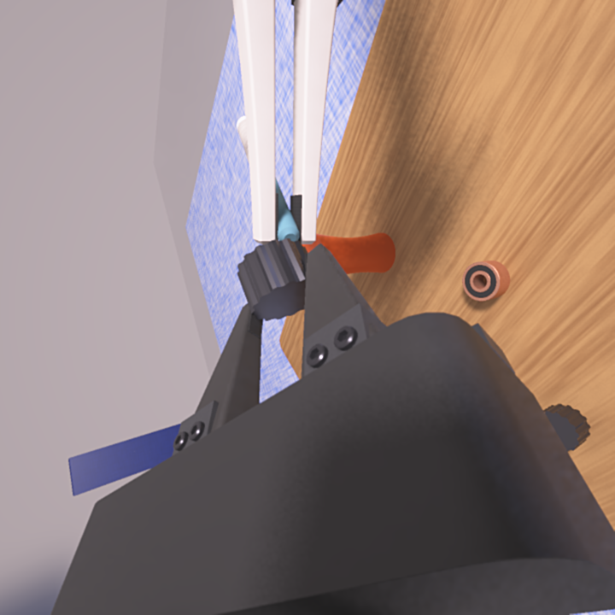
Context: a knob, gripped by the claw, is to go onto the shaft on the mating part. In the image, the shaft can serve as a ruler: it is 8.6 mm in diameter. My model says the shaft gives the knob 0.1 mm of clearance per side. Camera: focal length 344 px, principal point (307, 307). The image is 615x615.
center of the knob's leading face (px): (272, 262)
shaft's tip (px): (290, 238)
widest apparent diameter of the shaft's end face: 13 px
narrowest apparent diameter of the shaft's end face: 10 px
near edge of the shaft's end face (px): (288, 233)
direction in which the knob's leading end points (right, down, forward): [-0.37, -0.85, 0.38]
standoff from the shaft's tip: 6.8 mm
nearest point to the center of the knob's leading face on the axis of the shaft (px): (294, 249)
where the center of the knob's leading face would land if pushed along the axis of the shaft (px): (268, 252)
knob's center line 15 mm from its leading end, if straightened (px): (280, 288)
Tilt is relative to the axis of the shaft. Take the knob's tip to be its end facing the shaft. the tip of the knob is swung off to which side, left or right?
left
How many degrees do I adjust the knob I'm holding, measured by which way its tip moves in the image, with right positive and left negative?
4°
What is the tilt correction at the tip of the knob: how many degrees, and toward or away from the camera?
19° away from the camera
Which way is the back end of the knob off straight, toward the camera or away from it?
Away from the camera, by 19°.
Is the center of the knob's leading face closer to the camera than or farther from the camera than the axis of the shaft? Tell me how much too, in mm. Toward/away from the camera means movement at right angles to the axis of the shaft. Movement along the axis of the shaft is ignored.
farther, 2.8 mm
